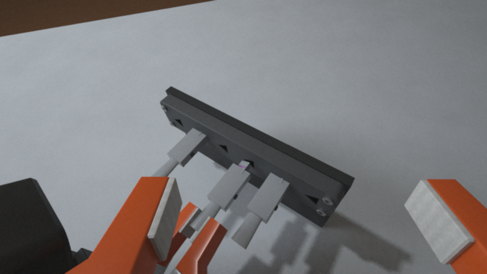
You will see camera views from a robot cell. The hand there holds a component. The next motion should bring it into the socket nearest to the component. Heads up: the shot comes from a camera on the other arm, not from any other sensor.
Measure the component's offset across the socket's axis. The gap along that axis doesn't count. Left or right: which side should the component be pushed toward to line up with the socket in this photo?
right
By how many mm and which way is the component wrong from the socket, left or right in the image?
1.4 mm left
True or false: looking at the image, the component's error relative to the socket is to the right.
False
